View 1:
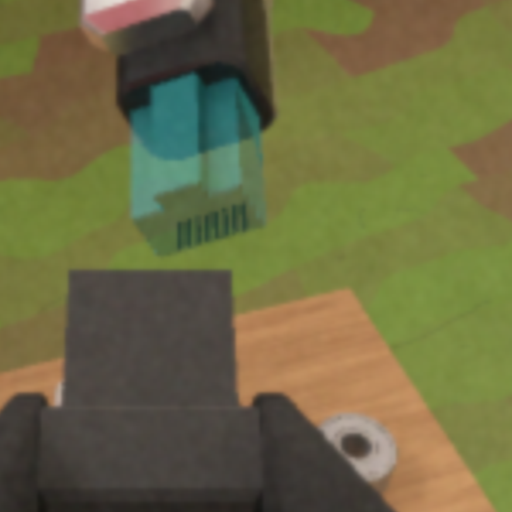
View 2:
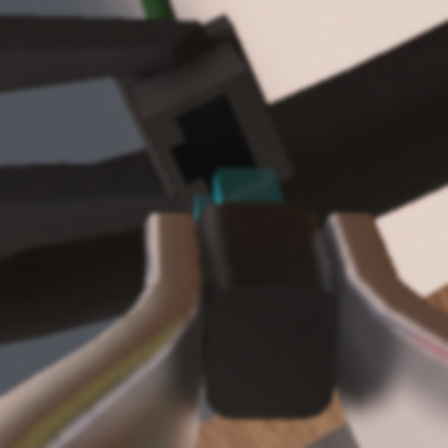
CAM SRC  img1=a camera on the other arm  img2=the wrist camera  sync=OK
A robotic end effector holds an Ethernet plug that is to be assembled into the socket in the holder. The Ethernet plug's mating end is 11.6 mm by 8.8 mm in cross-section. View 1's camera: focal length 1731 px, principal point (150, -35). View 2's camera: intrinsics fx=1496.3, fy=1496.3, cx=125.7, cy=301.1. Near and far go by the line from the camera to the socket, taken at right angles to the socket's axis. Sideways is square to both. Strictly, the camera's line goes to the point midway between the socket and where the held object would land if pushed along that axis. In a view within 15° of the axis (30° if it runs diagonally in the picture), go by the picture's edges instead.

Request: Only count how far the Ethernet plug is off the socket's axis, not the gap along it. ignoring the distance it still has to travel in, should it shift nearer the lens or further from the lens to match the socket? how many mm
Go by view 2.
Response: nearer the lens, 4.7 mm
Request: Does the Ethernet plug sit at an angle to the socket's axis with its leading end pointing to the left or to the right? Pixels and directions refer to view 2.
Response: Right
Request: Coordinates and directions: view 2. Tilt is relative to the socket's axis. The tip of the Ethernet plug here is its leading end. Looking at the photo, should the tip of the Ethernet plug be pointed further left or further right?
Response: It should be pointed further left.
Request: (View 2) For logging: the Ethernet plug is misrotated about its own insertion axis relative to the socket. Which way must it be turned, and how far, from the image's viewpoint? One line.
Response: counterclockwise 25 degrees
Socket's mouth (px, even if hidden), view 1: (150, 324)
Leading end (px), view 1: (199, 224)
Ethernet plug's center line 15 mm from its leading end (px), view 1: (195, 112)
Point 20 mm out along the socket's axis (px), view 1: (150, 175)
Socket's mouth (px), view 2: (219, 147)
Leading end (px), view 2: (243, 215)
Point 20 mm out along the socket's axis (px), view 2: (245, 197)
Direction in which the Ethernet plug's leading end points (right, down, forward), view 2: [0.00, -0.40, 0.92]
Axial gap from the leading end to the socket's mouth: 12.0 mm
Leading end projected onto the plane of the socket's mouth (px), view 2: (227, 184)
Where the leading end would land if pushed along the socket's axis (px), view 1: (202, 316)
